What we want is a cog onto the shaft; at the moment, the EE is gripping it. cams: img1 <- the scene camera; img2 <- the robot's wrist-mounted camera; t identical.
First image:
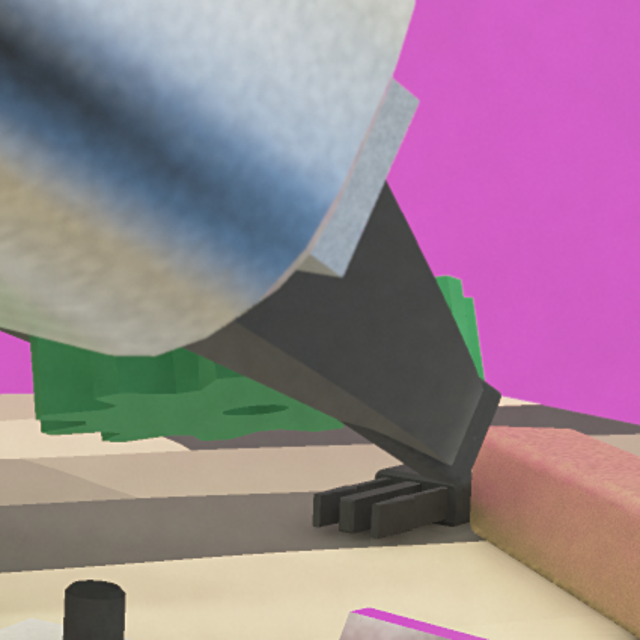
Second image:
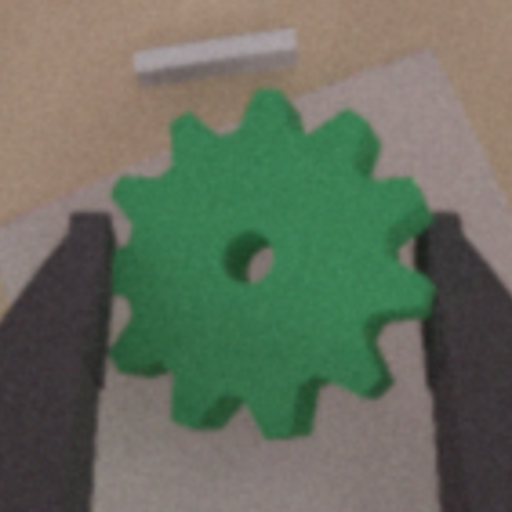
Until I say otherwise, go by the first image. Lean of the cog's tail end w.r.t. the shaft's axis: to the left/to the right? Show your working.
Leading end at (255, 410)
10 mm back along its center line: (246, 327)
If it were straight, that would be at (259, 325)
The difference has a component of 11.6 px to the left
At about 8.54 px/mm, that's 11.6 / 8.54 = 1.4 mm
Its tail end leans asin(1.4 / 10) = 8° that way, so its leading end points to the right
Answer: left
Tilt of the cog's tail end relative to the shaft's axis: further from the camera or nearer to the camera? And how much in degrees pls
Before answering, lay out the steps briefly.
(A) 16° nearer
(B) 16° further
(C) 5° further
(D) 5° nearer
If it were straight, the cog would be seen about 82° from end-on
It's seen about 98° from end-on
Its tail end leans 98 - 82 = 16° further from the camera, so its leading end points nearer to the camera
Answer: B
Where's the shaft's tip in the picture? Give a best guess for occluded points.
(95, 585)
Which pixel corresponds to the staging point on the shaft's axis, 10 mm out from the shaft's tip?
(99, 502)
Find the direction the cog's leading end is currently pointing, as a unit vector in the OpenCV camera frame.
[0.06, 0.96, -0.27]
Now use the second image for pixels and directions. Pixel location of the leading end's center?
(272, 271)
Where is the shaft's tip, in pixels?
(214, 363)
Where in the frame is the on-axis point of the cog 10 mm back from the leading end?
(249, 258)
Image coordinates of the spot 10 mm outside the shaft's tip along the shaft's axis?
(208, 362)
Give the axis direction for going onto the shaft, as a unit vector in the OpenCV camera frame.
[0.01, 0.06, 1.00]
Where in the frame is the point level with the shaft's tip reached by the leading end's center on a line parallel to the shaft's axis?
(275, 286)
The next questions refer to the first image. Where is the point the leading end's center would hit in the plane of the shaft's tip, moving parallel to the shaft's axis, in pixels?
(247, 595)
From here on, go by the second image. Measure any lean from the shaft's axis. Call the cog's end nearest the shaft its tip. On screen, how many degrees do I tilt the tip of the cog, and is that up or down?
4°, up
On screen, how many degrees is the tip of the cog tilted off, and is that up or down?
4°, down
